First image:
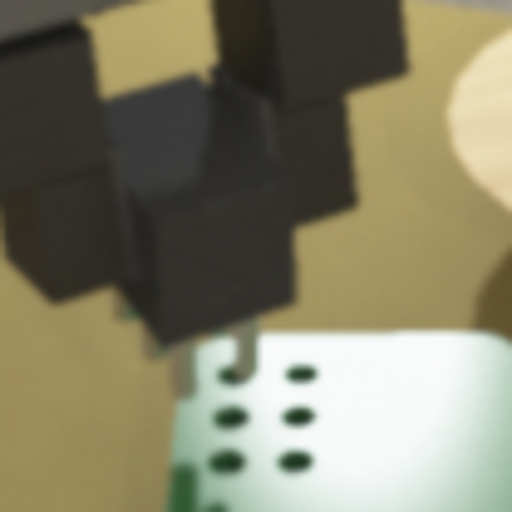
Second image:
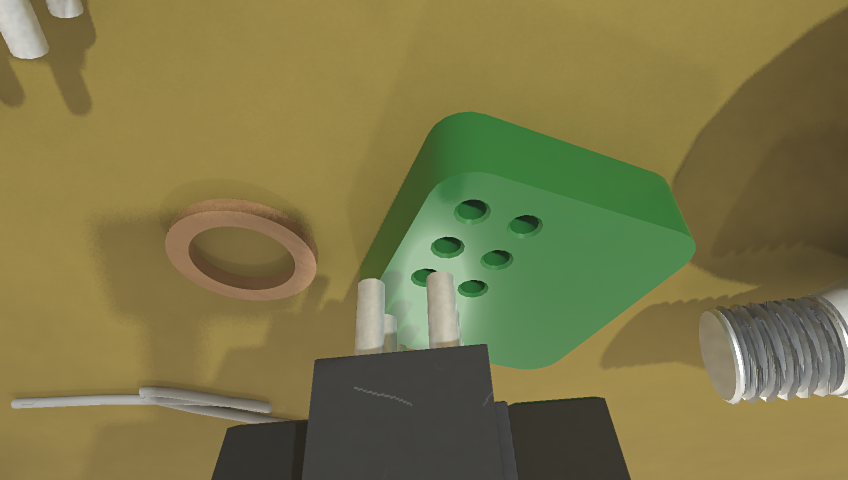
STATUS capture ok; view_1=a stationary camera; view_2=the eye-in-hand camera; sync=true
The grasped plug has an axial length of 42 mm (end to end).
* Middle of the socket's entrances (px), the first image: (265, 417)
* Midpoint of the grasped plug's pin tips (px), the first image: (186, 342)
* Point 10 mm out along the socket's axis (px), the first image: (262, 372)
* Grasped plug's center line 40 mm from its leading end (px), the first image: (177, 154)
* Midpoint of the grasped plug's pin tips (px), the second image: (415, 317)
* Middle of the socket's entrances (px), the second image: (472, 254)
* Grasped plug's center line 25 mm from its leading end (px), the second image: (419, 453)
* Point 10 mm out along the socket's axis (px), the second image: (475, 292)
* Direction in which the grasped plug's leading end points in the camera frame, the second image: [-0.03, -0.78, 0.62]
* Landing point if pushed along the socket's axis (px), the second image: (416, 244)
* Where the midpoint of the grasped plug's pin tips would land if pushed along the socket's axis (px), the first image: (193, 423)
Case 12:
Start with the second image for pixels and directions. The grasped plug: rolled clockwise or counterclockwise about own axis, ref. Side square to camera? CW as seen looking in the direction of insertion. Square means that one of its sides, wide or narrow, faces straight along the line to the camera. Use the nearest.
Counterclockwise
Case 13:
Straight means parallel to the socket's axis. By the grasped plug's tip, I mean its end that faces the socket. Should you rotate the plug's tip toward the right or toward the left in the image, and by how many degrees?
Toward the right, 2°
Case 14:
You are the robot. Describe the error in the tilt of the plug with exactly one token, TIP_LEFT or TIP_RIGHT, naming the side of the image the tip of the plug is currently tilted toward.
TIP_LEFT
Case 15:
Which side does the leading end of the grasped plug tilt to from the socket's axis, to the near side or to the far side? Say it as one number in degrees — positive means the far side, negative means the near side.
-1
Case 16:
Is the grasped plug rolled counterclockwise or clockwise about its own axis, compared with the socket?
Counterclockwise
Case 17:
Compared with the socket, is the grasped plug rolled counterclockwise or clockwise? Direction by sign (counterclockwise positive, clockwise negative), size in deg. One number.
+30
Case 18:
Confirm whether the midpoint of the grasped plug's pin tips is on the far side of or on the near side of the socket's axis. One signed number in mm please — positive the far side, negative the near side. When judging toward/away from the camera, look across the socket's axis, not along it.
-4
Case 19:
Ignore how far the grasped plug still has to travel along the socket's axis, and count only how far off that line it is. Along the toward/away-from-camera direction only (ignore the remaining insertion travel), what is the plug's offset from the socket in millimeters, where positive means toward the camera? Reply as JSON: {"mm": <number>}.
{"mm": 4}
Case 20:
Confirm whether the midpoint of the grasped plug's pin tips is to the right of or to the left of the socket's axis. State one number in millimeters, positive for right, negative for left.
-12
